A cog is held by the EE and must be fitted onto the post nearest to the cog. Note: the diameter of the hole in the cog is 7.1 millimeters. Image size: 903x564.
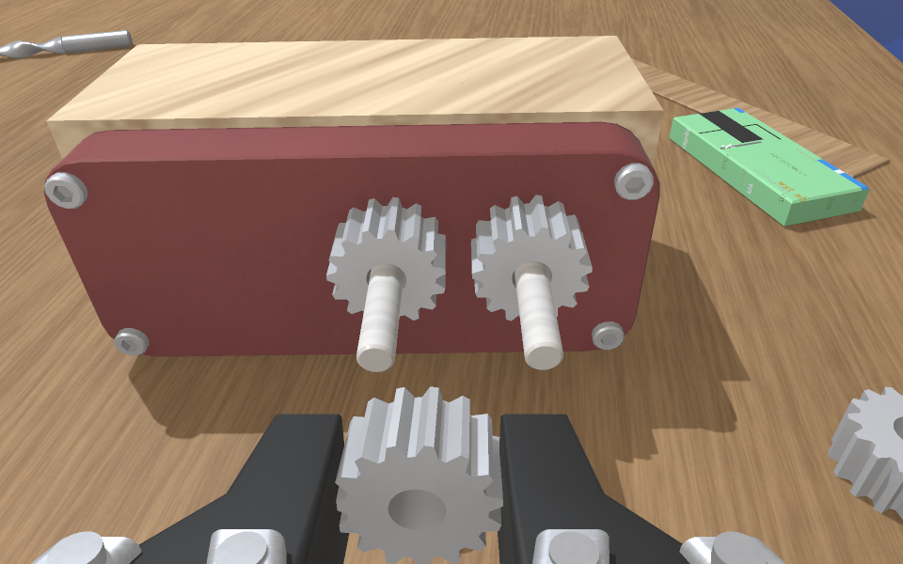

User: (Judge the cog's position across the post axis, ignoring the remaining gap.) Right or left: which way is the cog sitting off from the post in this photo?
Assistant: right
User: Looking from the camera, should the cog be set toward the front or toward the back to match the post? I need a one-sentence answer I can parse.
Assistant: It should be set toward the front.
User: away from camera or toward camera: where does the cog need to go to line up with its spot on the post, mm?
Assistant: toward camera, 0.9 mm
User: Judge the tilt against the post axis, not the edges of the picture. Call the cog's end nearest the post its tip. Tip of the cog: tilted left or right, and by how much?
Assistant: Right by 3°
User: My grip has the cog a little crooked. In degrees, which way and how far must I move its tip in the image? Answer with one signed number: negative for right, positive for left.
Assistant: 3°
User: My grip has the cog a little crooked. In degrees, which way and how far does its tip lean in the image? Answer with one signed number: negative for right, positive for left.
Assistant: -3°
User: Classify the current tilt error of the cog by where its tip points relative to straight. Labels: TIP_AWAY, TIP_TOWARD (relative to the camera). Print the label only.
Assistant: TIP_AWAY
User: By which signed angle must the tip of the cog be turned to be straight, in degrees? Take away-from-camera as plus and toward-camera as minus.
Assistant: -8°
